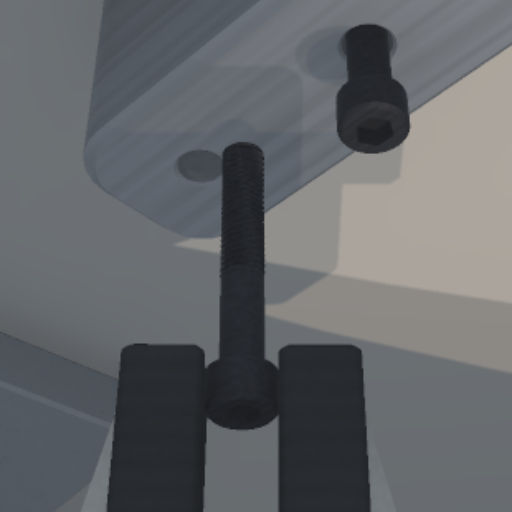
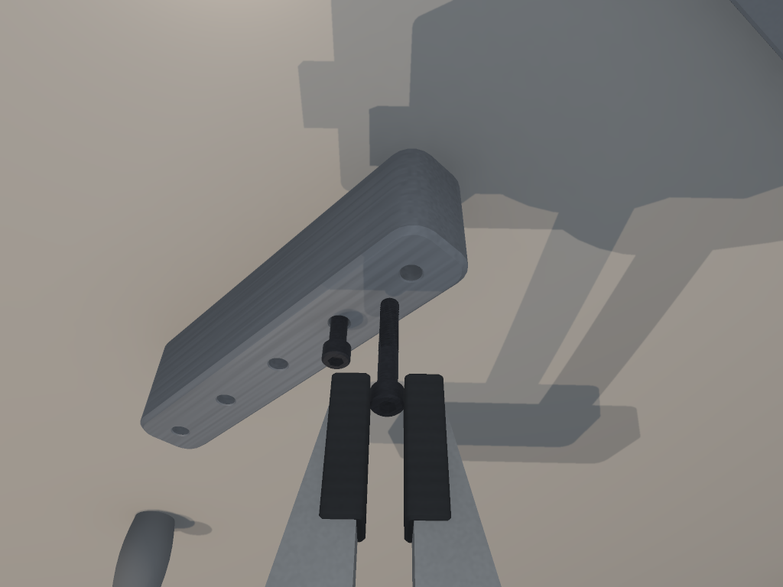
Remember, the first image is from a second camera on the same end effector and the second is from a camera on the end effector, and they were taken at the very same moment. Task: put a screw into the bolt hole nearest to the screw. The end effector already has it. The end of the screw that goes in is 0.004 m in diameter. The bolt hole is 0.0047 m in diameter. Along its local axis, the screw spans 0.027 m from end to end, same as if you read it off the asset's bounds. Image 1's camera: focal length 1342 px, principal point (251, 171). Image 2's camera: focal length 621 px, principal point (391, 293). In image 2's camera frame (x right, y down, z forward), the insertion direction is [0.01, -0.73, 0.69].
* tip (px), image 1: (243, 154)
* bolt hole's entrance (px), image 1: (200, 168)
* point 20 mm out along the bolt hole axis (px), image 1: (192, 331)
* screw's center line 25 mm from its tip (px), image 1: (241, 390)
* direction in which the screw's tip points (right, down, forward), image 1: [0.00, -0.79, 0.61]
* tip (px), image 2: (389, 304)
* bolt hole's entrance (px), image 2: (411, 273)
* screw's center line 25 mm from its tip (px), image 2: (387, 397)
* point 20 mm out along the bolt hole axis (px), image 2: (412, 350)
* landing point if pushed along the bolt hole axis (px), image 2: (389, 292)
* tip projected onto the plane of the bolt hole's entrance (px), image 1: (243, 128)
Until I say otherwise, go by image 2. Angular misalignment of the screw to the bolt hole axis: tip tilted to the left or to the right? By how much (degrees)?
0°
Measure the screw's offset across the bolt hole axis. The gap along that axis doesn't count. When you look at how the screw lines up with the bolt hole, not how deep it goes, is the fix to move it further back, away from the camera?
No
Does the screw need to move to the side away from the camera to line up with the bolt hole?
No
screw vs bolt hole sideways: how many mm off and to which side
4.5 mm, left
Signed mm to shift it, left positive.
-4.5 mm
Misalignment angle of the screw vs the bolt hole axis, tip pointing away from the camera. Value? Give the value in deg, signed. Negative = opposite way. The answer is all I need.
6
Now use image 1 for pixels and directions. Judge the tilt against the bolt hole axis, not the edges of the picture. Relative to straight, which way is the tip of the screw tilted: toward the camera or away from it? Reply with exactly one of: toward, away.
toward
